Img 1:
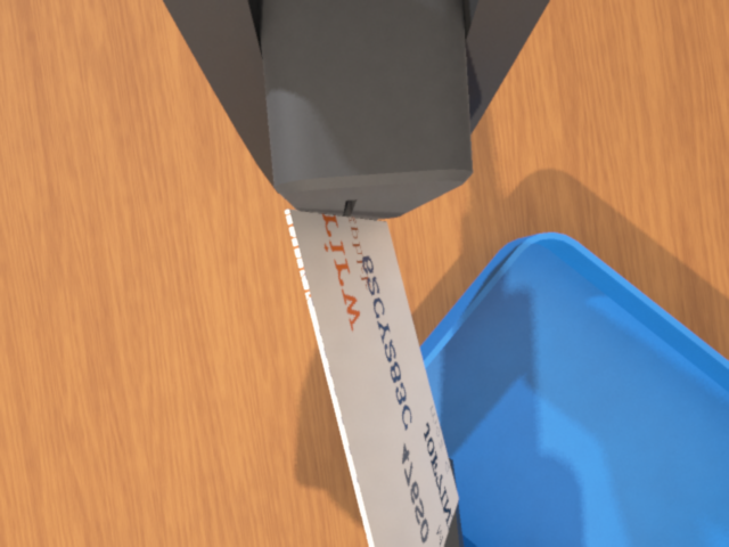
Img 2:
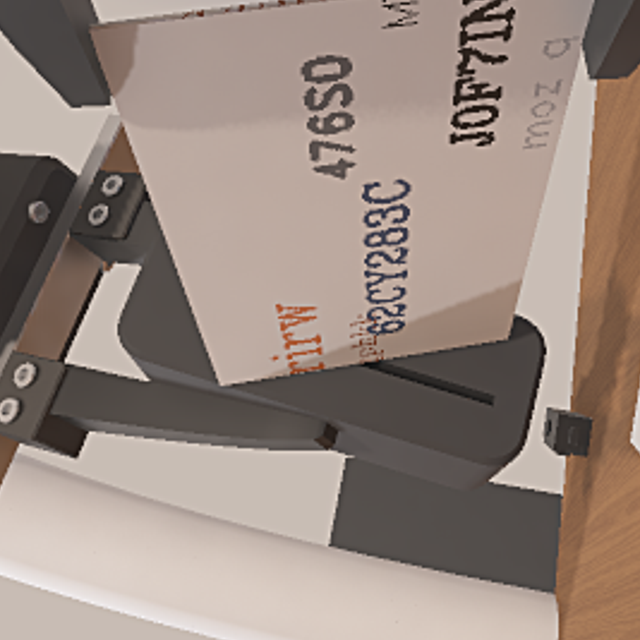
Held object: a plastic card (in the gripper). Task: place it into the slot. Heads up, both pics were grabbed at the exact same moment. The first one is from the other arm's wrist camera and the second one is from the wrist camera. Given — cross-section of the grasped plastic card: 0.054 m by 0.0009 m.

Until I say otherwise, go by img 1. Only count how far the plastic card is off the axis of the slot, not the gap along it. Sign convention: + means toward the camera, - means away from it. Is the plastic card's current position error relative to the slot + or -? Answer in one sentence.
The error is -.
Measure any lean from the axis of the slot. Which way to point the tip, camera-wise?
Toward the camera.
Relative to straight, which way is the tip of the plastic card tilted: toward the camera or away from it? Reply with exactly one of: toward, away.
away
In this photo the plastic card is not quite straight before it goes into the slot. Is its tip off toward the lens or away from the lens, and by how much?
Away from the lens, 6°
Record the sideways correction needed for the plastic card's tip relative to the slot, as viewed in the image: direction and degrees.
Right, 10°
